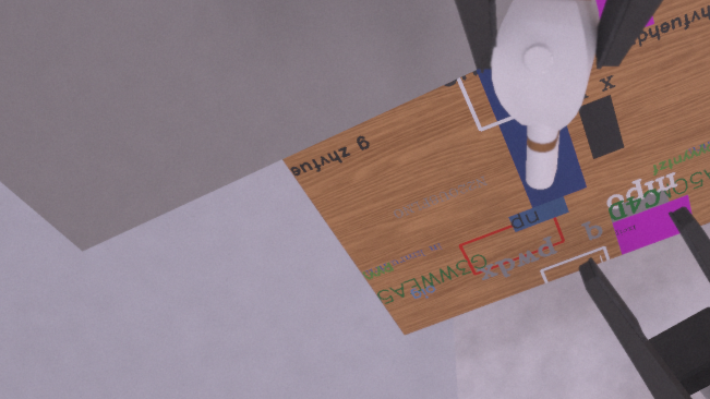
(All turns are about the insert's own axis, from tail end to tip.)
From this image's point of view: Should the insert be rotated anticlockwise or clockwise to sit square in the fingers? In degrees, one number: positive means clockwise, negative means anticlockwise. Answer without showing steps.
-15
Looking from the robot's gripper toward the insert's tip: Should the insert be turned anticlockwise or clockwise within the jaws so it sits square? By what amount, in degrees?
anticlockwise, 15°
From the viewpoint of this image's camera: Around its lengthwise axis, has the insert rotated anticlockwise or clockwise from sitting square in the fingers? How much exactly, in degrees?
clockwise, 15°
